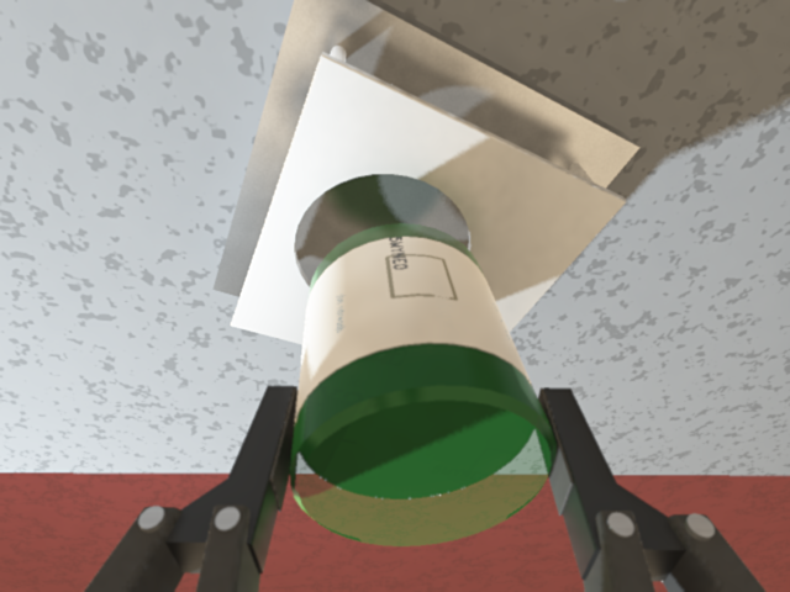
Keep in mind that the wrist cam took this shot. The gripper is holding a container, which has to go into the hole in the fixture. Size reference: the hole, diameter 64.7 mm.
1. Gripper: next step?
Tilt the container's tail end 3° left and 5° away from the camera, pivoting on its leading end. Shift the container 4 mm left and 11 mm toward the camera. Then slide it straight in.
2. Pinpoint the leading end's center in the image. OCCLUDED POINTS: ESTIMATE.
[397, 299]
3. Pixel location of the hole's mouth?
[383, 254]
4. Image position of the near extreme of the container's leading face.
[393, 226]
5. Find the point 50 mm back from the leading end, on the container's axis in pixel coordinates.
[414, 407]
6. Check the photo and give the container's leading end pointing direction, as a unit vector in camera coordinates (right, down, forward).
[-0.09, -0.59, 0.80]
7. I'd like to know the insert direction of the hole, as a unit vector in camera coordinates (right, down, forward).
[-0.05, -0.66, 0.75]
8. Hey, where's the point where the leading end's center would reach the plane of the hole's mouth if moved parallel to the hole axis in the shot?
[395, 276]
